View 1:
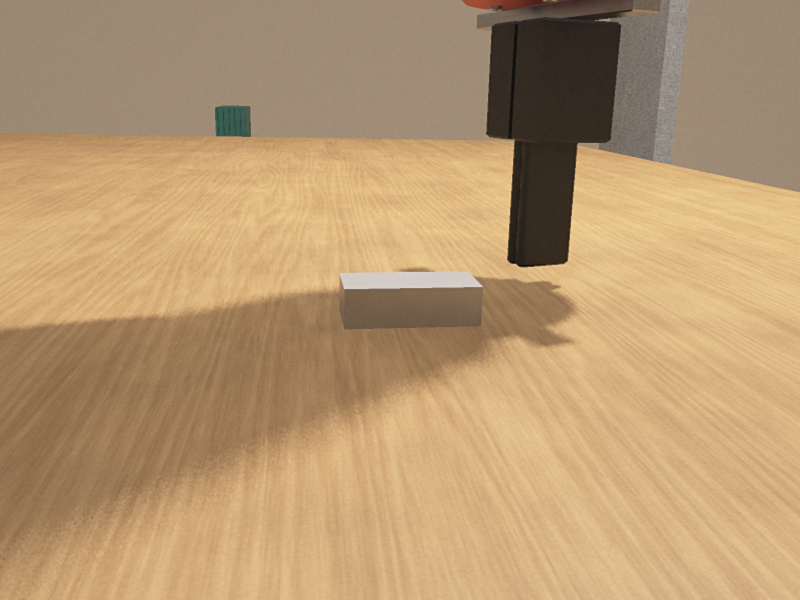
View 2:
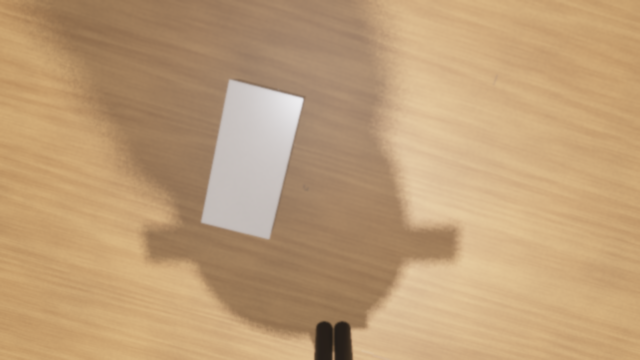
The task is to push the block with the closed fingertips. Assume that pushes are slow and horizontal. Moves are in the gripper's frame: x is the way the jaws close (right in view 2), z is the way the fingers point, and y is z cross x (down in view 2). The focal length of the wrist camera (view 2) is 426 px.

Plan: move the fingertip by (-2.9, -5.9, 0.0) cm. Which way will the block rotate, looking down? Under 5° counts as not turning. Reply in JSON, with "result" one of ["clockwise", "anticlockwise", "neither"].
{"result": "clockwise"}

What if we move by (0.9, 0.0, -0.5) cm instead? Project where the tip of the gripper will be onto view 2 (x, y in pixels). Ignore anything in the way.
(362, 359)

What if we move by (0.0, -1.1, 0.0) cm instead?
(333, 320)

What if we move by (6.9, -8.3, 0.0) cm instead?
(583, 86)
